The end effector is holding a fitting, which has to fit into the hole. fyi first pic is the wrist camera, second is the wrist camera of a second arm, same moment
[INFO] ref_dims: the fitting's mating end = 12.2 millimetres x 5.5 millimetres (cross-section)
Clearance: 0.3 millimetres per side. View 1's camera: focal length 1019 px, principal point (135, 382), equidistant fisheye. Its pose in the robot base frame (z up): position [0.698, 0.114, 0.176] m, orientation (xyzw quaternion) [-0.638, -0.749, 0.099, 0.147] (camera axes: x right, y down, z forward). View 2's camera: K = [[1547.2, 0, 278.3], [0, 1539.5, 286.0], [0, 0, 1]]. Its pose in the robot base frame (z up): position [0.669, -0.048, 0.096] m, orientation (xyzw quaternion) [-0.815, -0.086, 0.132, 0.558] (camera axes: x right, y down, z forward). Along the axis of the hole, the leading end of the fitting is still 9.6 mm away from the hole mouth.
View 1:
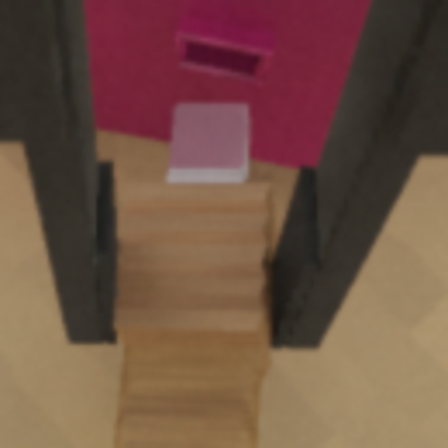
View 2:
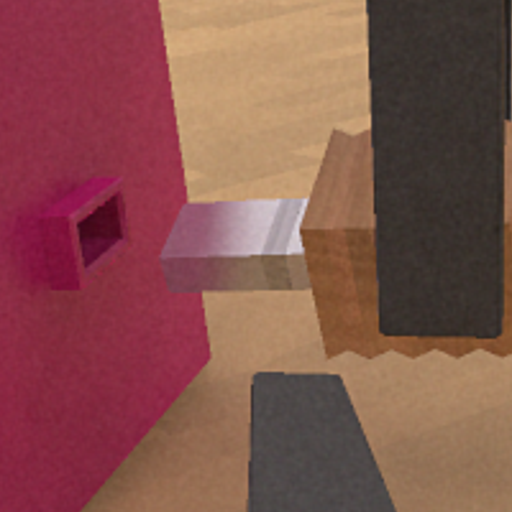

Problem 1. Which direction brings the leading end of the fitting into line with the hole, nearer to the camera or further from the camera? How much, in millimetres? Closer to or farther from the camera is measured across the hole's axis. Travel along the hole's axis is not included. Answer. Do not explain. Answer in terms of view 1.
2.3 mm nearer
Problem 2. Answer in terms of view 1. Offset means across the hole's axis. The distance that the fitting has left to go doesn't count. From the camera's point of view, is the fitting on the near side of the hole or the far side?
The far side.
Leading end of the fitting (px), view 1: (213, 112)
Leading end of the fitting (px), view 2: (175, 247)
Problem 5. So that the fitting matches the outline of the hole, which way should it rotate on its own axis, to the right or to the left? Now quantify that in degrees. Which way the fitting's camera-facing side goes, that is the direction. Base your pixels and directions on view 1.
16° right
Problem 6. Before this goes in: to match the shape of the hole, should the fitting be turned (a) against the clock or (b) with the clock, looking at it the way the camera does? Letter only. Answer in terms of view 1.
b
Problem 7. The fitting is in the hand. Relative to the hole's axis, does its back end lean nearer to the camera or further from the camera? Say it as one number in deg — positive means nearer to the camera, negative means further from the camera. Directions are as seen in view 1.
0
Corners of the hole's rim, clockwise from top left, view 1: (187, 43), (260, 58), (253, 79), (182, 64)
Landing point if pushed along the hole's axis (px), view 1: (219, 69)
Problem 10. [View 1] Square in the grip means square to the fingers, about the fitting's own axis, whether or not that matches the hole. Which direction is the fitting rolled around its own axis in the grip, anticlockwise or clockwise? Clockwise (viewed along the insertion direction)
Anticlockwise
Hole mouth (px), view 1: (220, 61)
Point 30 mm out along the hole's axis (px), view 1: (198, 206)
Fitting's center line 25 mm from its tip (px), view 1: (202, 240)
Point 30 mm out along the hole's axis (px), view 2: (325, 229)
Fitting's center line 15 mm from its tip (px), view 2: (288, 243)
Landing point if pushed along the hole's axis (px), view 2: (107, 248)
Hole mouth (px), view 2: (104, 232)
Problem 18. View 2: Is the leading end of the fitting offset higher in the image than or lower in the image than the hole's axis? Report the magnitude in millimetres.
2.1 mm lower
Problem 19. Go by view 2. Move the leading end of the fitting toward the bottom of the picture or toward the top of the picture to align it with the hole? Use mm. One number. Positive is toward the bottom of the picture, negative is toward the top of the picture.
-2.1
